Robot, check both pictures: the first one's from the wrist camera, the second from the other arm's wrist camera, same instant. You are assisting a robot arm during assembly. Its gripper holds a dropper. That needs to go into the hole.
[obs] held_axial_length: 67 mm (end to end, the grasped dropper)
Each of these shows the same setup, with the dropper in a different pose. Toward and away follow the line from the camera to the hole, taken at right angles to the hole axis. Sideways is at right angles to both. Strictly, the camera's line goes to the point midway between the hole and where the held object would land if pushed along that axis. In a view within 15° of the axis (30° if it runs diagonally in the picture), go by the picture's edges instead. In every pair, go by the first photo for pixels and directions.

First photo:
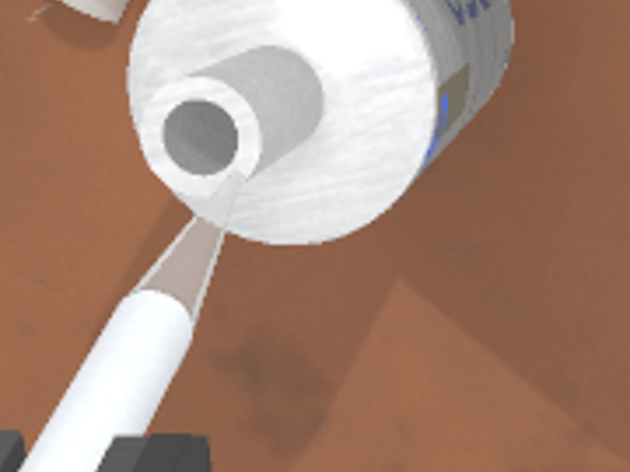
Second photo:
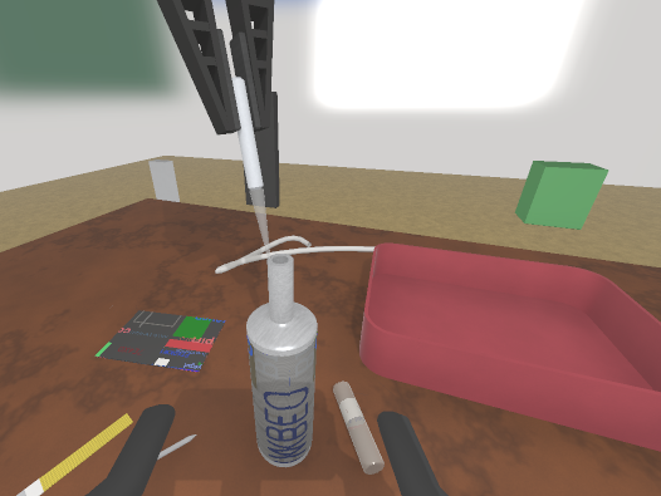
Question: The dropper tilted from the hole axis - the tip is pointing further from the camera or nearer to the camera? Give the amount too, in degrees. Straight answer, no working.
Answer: 7 degrees nearer

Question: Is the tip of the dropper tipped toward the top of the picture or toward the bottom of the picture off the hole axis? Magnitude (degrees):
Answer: 12 degrees up
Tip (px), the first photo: (237,175)
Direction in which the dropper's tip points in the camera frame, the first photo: [0.02, -0.53, 0.85]

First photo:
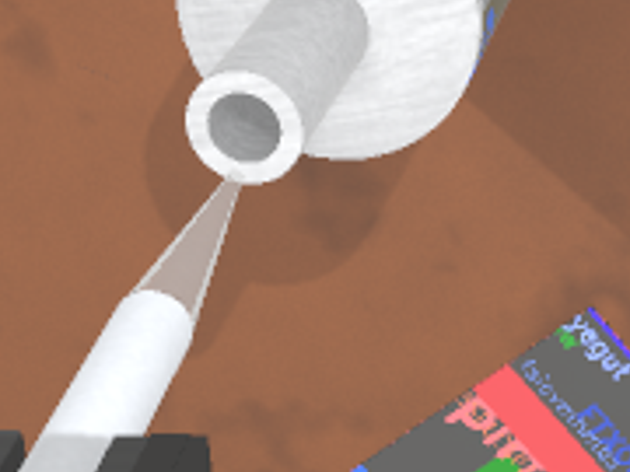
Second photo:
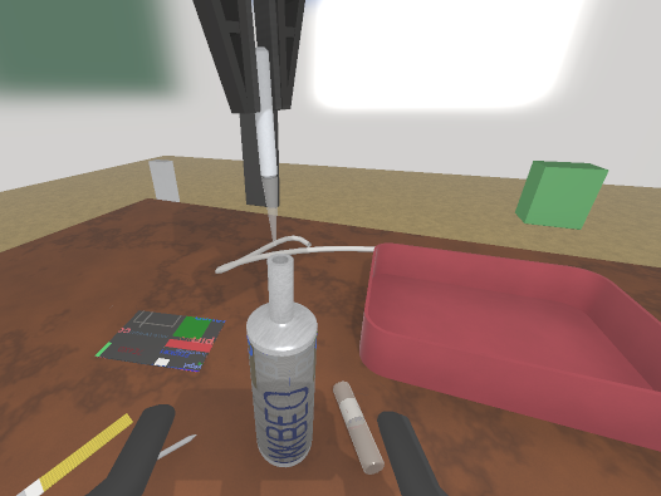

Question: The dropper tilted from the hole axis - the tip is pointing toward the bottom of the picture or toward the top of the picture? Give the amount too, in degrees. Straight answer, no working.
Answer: 1 degree up

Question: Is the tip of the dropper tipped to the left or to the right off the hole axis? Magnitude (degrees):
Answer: 3 degrees left
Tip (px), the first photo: (237,175)
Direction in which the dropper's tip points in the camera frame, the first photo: [0.02, -0.53, 0.85]

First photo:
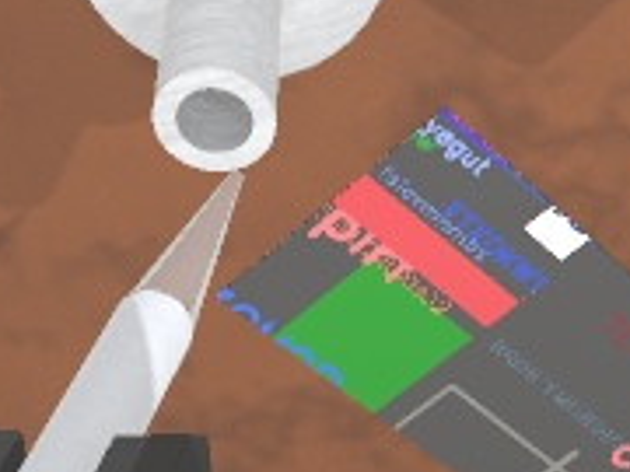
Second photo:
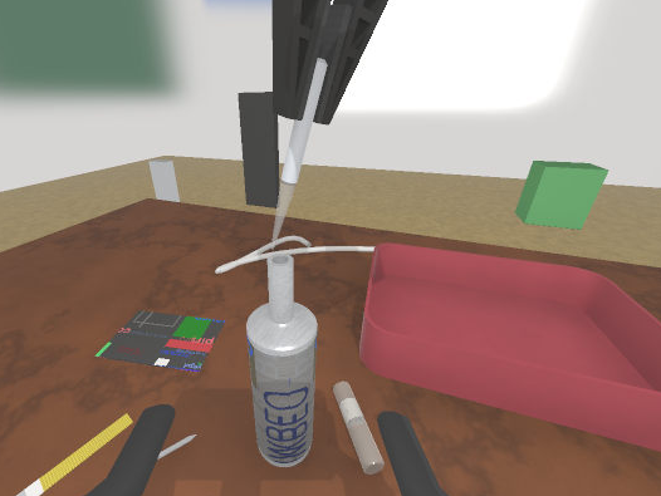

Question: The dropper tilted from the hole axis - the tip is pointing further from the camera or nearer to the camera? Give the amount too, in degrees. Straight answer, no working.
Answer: 9 degrees further

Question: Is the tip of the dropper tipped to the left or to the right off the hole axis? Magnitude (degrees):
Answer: 11 degrees right
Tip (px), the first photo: (237,175)
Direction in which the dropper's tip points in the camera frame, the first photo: [0.02, -0.53, 0.85]

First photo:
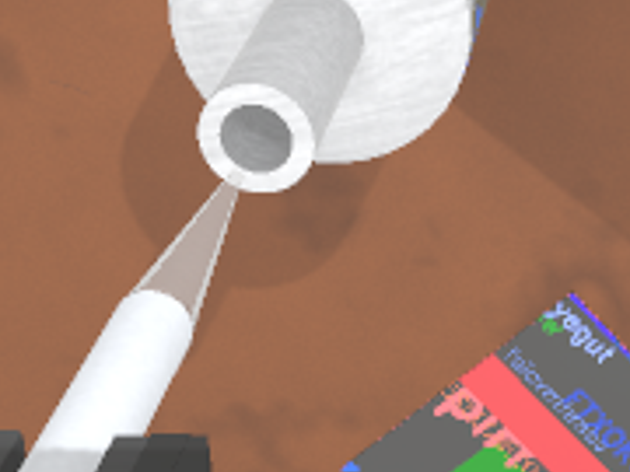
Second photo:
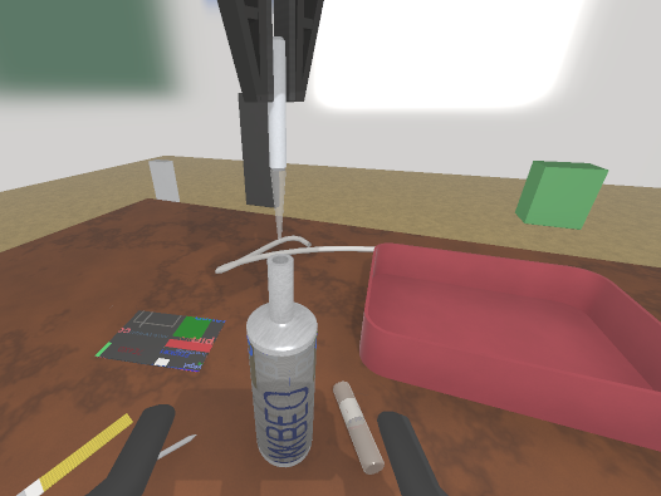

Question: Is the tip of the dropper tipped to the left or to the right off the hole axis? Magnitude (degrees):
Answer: 0 degrees
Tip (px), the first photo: (237,175)
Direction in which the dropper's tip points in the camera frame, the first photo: [0.02, -0.53, 0.85]

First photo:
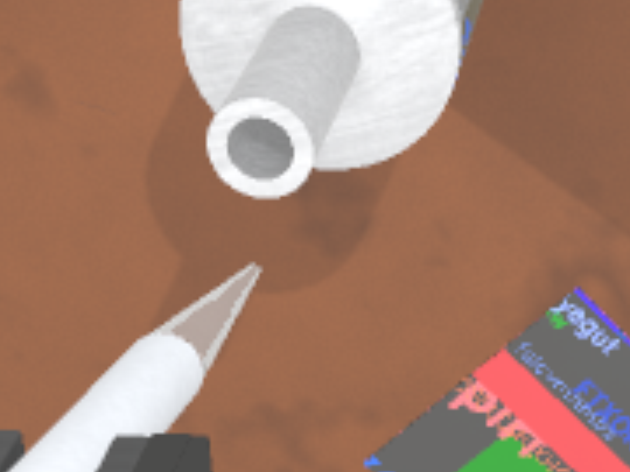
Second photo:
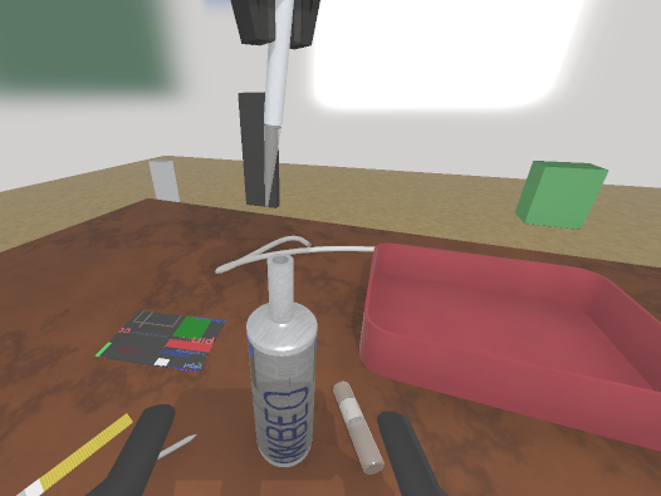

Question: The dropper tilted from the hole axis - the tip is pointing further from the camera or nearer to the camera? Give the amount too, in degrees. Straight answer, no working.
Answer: 9 degrees further

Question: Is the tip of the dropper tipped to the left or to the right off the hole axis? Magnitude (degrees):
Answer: 6 degrees right
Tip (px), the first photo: (254,269)
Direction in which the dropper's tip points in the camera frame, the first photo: [0.03, -0.37, 0.93]
